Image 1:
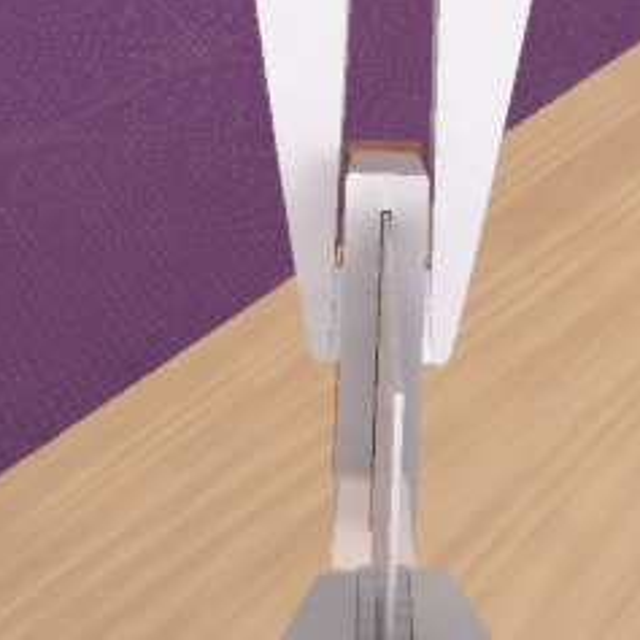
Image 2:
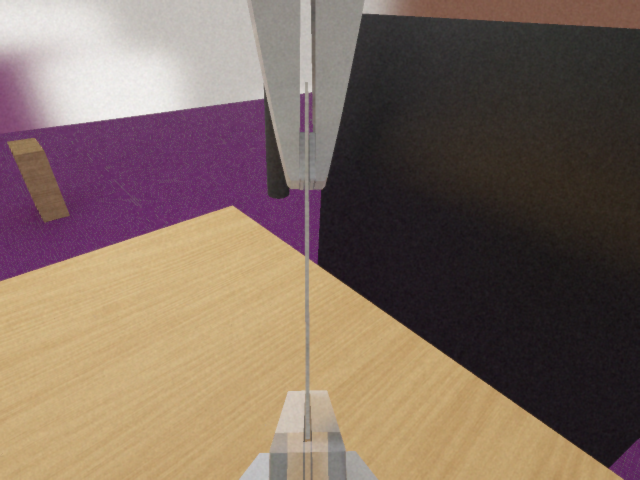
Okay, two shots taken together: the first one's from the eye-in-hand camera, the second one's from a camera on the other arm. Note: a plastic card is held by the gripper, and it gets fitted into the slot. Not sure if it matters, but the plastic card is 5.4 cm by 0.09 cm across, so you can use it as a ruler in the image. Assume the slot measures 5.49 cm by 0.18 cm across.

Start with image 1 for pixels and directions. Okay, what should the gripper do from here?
It's lined up and straight, so guide it straight in.
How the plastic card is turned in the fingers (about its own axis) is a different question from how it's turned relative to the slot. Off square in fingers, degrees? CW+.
+3.2°
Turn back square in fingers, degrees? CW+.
-3.2°
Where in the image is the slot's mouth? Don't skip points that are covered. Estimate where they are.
[380, 369]
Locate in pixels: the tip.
[380, 370]
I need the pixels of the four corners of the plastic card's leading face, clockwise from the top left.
[383, 221], [388, 221], [377, 520], [372, 520]
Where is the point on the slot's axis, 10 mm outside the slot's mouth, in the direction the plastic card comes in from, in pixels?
[380, 390]
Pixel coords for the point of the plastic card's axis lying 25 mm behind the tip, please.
[381, 427]
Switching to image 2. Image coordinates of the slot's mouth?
[307, 411]
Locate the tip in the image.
[307, 410]
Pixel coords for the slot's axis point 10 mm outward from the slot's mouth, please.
[307, 373]
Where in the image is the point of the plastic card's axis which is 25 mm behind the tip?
[307, 319]
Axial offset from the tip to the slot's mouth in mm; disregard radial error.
0 mm
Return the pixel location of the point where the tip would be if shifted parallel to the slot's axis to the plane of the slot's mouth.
[307, 411]
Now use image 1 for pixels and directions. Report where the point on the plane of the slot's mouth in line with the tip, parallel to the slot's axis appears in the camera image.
[380, 369]
